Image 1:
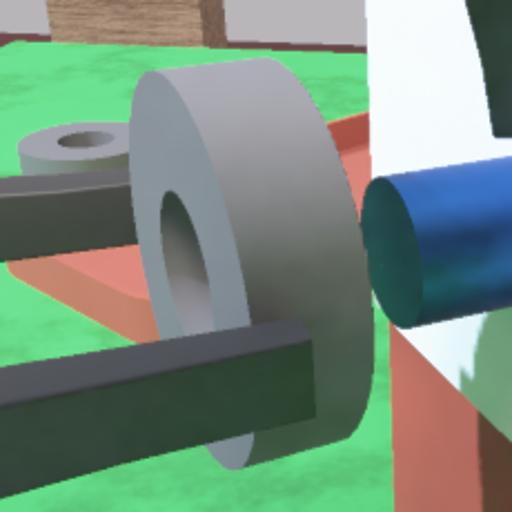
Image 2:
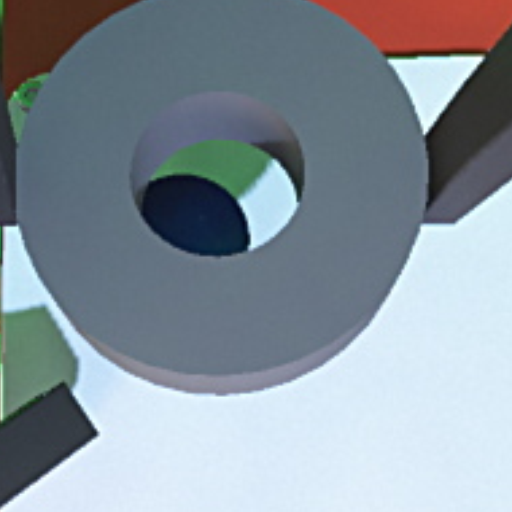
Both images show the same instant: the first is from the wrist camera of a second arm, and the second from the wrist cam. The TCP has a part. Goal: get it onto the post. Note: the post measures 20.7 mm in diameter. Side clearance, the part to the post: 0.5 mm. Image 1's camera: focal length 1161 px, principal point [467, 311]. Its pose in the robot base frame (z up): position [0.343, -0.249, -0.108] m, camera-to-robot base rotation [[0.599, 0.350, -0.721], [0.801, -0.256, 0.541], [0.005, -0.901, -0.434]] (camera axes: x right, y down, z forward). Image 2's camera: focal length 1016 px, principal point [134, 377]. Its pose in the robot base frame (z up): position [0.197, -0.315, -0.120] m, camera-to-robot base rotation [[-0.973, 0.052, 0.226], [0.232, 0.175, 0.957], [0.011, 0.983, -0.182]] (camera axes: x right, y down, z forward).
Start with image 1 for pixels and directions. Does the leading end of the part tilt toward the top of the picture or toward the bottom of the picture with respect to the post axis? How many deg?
1.0° up
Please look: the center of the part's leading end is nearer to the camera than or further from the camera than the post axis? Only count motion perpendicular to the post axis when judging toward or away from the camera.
further
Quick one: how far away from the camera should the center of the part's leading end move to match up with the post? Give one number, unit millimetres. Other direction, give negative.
-4.9
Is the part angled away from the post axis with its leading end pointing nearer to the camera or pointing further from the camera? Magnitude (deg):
1.9° further
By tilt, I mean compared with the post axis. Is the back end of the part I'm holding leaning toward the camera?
Yes.
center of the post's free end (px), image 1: [390, 253]
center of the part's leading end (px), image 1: [294, 253]
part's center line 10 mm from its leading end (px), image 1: [221, 267]
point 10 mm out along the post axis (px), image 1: [319, 267]
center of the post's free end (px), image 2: [180, 239]
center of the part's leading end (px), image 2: [218, 213]
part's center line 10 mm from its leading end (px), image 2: [217, 186]
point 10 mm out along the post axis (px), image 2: [179, 216]
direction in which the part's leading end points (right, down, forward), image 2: [0.10, 0.18, 0.98]
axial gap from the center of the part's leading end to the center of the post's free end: 11.5 mm
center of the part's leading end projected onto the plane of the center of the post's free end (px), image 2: [217, 239]
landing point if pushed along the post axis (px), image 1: [374, 238]
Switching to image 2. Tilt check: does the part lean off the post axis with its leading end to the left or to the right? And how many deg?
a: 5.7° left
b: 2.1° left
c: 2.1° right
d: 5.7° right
c
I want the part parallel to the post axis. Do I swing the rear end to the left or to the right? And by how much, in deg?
2.1° right
